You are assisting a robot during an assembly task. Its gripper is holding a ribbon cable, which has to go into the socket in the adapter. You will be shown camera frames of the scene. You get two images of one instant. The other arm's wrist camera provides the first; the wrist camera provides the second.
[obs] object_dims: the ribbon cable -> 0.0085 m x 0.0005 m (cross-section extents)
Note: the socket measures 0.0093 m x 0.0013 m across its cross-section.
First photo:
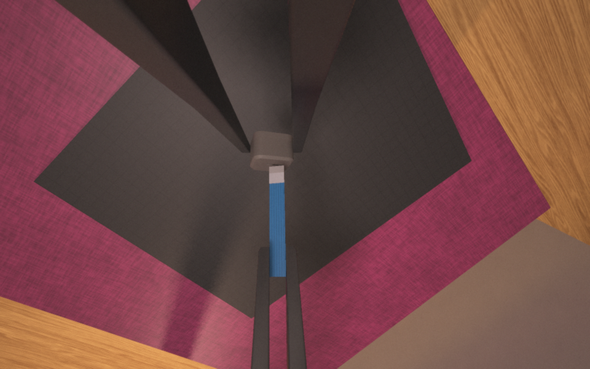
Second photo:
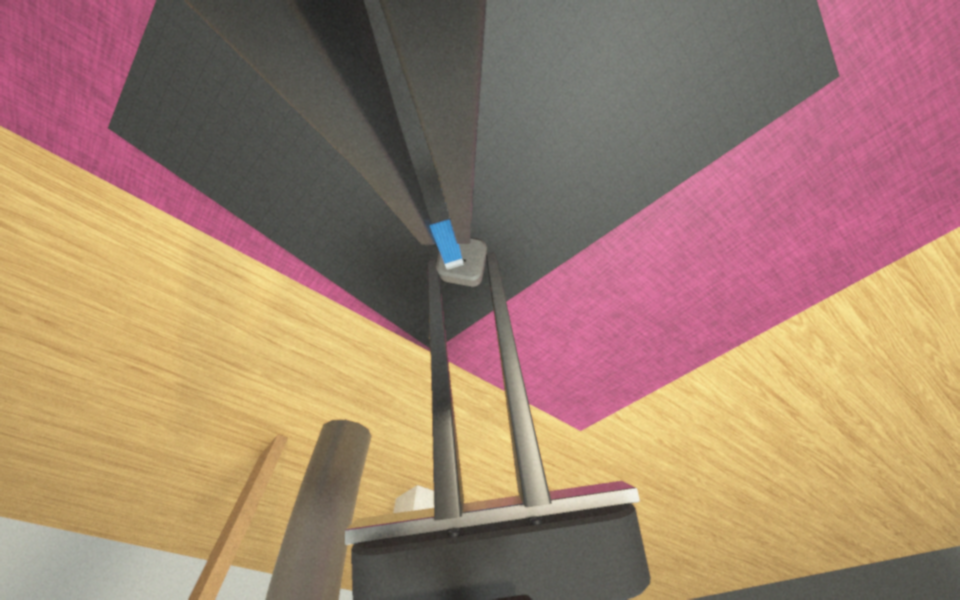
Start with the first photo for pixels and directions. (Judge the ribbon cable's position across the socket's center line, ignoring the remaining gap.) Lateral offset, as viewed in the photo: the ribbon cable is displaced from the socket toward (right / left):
Right

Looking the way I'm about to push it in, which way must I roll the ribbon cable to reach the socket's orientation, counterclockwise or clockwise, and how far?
Clockwise, 29°.

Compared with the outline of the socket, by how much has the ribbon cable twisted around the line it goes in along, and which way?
Anticlockwise, 29°.

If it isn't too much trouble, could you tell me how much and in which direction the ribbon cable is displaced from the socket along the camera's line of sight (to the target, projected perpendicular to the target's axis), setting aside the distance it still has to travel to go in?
5 mm toward the camera

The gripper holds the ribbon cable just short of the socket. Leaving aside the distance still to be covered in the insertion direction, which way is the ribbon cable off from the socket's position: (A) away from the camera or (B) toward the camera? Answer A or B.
B

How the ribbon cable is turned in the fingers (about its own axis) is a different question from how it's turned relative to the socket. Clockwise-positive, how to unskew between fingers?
+17°

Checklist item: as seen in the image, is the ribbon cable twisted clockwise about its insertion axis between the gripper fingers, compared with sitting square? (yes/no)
No

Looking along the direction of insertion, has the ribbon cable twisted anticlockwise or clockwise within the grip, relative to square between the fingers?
anticlockwise
